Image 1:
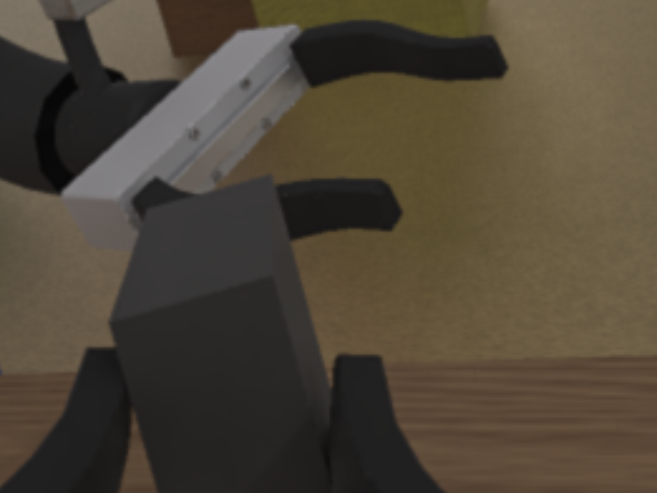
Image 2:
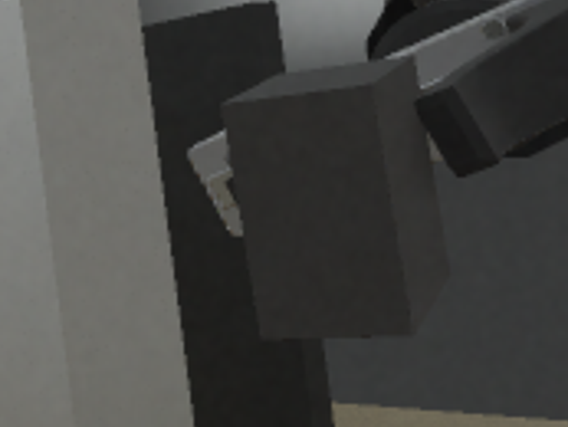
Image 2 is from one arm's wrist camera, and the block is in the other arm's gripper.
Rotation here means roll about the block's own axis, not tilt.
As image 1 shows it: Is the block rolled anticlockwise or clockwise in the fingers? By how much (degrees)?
anticlockwise, 19 deg
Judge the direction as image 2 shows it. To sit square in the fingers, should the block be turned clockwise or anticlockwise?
anticlockwise
